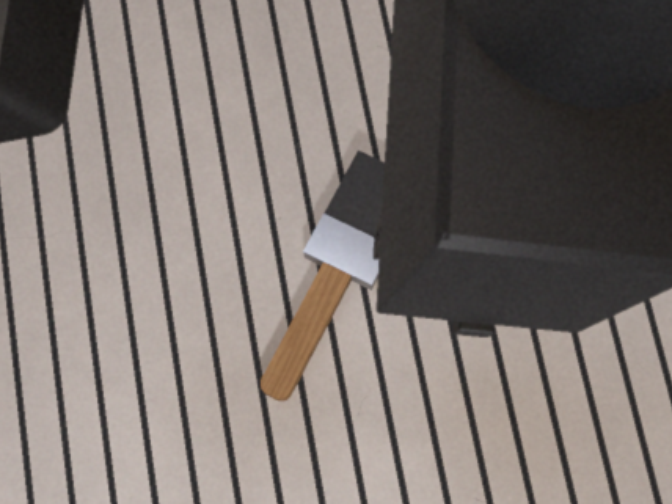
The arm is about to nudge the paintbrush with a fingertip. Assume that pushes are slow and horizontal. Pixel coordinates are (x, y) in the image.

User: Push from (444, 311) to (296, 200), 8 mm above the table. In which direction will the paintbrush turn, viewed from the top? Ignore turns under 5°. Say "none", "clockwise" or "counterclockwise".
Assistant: counterclockwise
